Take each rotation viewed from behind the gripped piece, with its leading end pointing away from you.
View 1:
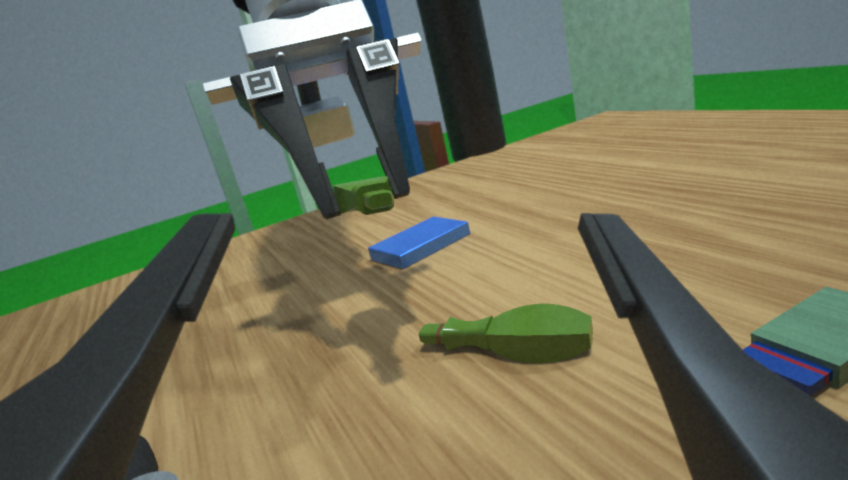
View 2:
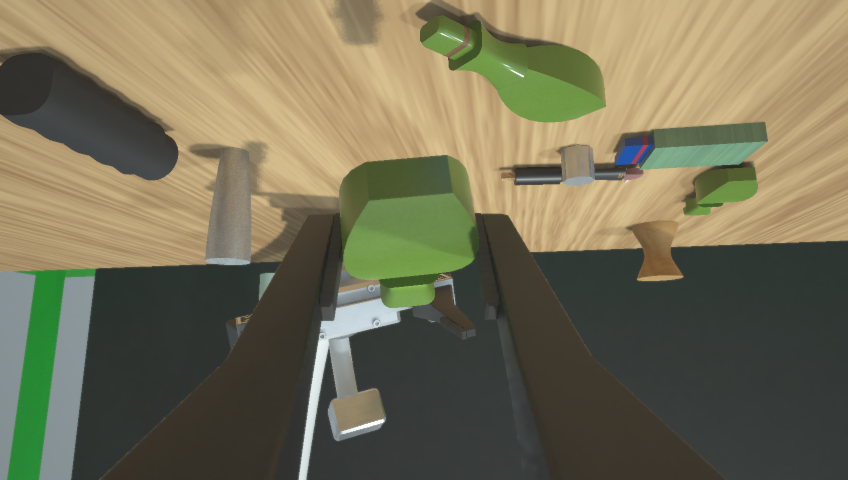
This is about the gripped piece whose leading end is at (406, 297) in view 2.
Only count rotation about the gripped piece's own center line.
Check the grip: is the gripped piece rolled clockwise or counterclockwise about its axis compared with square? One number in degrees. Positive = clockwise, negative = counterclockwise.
-5.9
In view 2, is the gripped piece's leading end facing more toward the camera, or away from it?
away
